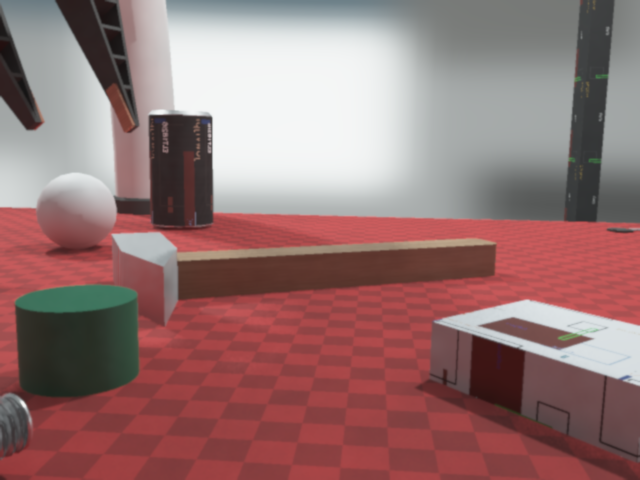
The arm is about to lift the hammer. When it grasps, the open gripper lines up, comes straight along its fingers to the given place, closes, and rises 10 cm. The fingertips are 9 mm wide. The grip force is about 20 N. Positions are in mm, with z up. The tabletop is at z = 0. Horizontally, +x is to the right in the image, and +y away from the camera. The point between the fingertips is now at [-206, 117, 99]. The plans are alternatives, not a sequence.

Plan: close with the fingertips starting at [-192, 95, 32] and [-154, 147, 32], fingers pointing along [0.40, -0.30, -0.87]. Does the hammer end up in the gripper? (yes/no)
no

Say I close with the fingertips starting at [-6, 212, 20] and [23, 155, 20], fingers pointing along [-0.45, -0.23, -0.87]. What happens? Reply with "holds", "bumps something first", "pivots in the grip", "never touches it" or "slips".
pivots in the grip

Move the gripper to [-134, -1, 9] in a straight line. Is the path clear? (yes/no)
no

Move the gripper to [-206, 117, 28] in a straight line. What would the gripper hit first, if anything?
The hammer

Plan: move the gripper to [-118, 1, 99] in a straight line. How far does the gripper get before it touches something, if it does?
All the way
